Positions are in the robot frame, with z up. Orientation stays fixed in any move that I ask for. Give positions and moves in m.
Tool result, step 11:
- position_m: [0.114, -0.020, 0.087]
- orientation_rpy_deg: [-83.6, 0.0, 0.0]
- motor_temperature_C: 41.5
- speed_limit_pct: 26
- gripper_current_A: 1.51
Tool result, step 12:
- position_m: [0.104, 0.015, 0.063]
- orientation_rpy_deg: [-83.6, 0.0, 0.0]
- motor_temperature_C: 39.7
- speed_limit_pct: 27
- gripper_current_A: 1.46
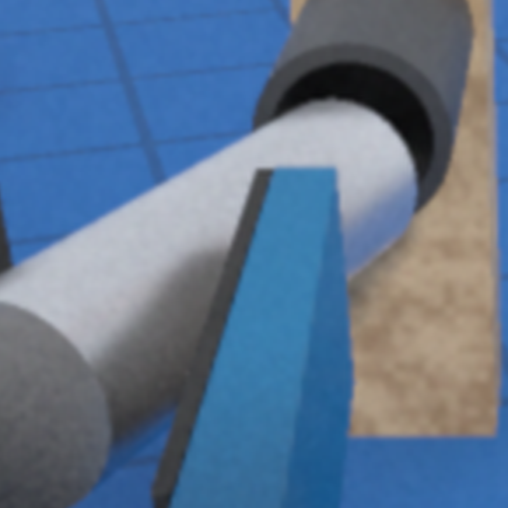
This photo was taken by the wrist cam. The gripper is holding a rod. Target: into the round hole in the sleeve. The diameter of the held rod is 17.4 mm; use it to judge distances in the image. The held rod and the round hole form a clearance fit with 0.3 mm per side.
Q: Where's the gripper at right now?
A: [0.104, 0.015, 0.063]
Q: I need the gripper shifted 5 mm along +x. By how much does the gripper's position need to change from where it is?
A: [0.005, 0.000, 0.000]
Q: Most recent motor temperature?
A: 39.7 C
